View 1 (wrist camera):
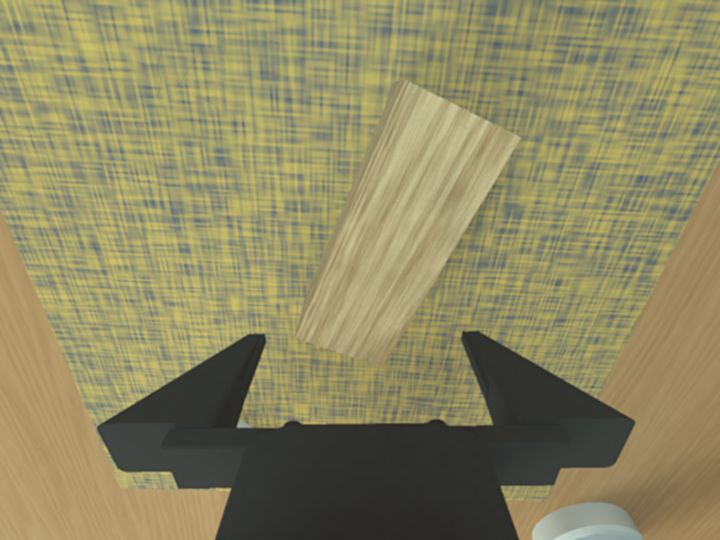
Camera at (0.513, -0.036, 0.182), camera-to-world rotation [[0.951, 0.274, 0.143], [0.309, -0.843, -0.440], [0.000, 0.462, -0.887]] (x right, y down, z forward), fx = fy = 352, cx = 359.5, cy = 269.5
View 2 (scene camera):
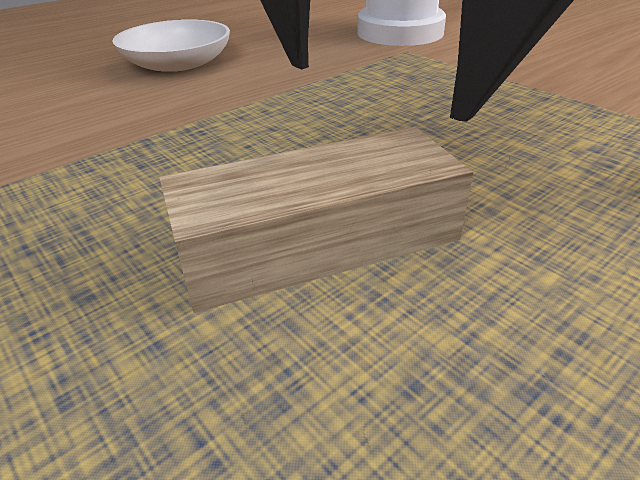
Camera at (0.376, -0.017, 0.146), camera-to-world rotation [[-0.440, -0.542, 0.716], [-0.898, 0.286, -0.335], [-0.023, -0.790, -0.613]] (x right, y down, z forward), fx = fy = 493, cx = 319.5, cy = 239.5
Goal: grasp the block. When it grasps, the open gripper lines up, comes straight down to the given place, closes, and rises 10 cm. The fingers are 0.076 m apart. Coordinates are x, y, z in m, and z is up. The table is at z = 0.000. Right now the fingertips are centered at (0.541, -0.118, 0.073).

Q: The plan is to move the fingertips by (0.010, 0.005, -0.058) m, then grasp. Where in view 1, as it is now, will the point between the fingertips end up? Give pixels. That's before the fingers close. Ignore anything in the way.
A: (383, 265)

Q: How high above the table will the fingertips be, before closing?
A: 0.015 m

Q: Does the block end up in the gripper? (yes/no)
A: yes

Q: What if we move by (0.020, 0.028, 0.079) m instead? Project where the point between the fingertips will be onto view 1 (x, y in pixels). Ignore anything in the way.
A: (536, 538)

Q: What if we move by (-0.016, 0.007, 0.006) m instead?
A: (328, 321)

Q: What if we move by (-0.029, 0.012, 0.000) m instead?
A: (297, 292)
